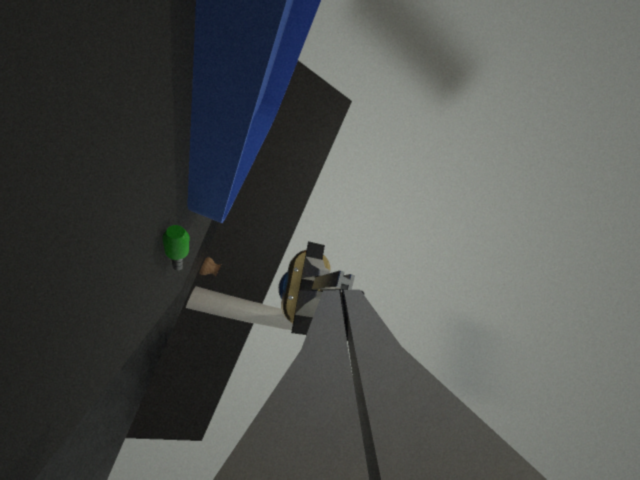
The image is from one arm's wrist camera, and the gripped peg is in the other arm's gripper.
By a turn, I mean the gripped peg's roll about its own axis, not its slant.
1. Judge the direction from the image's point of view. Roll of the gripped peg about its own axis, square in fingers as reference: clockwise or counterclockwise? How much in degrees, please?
Clockwise, 7 deg
